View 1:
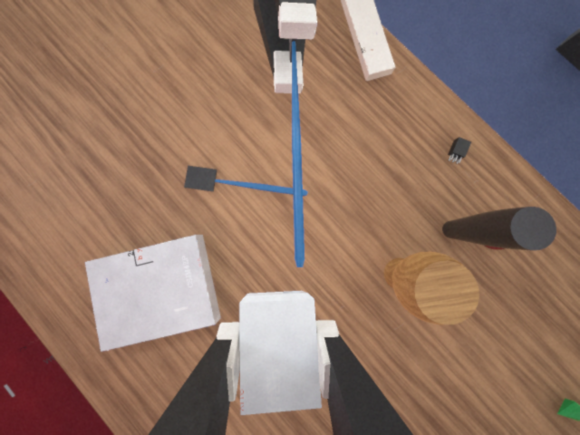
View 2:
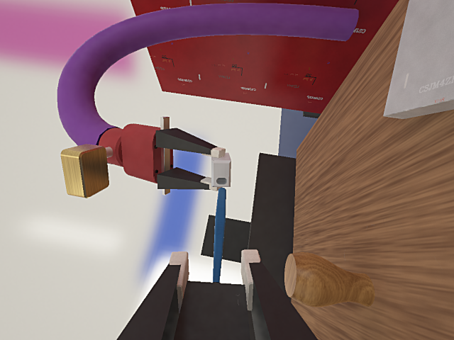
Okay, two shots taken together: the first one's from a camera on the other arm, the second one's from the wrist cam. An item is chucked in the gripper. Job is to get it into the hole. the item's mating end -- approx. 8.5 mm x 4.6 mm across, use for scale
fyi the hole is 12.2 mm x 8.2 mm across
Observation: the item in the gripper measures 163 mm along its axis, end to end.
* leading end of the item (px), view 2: [222, 188]
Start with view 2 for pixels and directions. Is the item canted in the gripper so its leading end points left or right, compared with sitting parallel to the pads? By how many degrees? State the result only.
right, 4°
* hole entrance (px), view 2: [221, 181]
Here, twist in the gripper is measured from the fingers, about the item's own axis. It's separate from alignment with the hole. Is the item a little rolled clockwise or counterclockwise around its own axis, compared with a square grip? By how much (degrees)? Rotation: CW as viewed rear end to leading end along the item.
Hard to tell from this view: somewhere between 22° clockwise and 10° counterclockwise. A closer look or another angle would help.
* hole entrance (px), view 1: [291, 292]
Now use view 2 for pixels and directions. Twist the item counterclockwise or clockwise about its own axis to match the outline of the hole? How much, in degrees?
Can't tell exactly from this view: somewhere between 9° clockwise and 23° counterclockwise. I'd look again from closer, or from another side.
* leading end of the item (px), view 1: [299, 267]
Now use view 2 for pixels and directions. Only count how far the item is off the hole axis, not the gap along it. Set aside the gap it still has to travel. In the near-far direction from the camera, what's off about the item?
It's too far from the camera.
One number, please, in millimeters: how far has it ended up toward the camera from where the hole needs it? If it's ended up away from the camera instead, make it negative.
-4.6 mm
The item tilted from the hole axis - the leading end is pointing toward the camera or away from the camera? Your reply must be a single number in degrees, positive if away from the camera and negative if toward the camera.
-1
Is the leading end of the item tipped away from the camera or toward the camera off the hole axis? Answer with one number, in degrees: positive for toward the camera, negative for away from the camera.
+1
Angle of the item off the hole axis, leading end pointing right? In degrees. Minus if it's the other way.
+4
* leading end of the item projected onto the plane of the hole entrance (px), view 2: [221, 184]
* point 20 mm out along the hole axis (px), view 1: [289, 249]
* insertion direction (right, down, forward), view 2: [-0.04, -0.28, 0.96]
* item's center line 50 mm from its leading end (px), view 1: [297, 168]
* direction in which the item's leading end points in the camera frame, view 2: [0.03, -0.30, 0.95]
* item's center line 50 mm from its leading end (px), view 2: [220, 212]
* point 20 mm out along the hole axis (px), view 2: [222, 187]
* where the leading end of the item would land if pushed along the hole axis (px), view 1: [301, 291]
